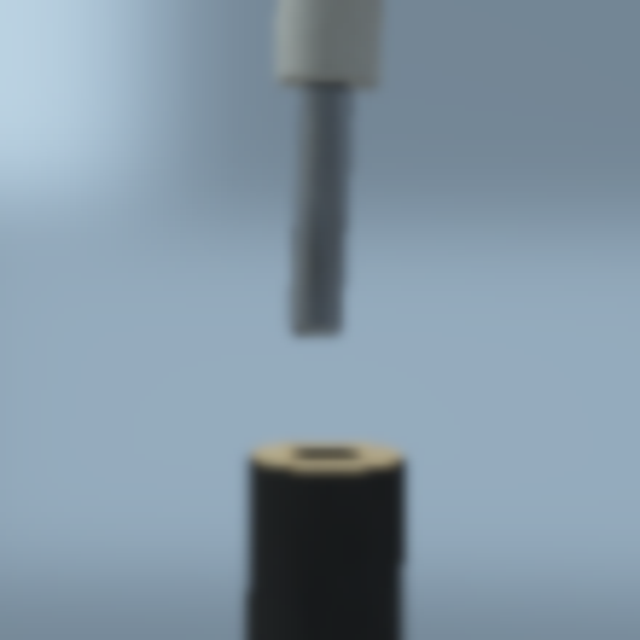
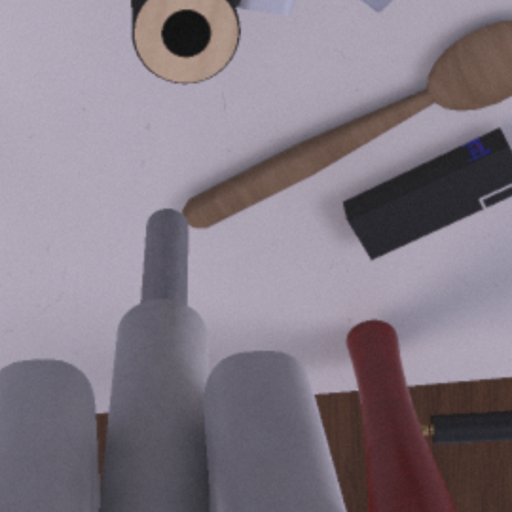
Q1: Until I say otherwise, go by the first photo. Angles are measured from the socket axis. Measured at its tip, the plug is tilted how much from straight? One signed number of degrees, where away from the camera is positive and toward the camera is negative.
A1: -6°
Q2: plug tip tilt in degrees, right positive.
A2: -2
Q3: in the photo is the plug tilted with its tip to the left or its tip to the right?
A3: left
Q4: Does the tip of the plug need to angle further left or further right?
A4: Further right
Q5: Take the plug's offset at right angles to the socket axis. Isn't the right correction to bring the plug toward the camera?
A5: Yes
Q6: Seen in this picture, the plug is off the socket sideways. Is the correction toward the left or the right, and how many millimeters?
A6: Toward the right, 0.9 mm
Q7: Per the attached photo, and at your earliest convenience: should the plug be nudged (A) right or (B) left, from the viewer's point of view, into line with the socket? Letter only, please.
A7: A
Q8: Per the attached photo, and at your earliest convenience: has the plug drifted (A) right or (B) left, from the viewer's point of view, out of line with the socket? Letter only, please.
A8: B
